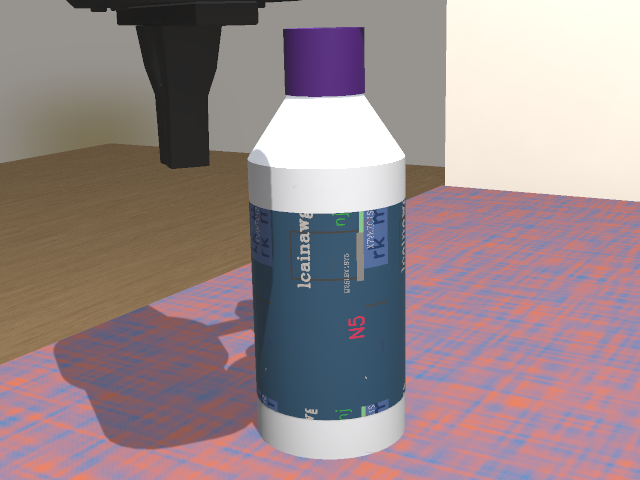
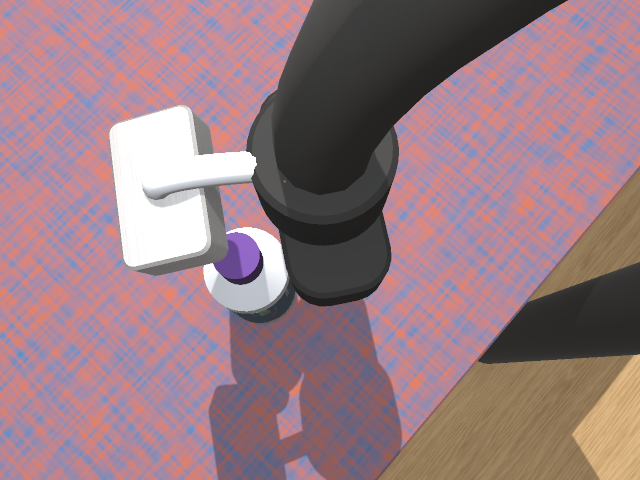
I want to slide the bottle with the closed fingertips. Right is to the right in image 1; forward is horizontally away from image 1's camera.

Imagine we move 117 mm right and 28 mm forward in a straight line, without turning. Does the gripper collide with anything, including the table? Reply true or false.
true
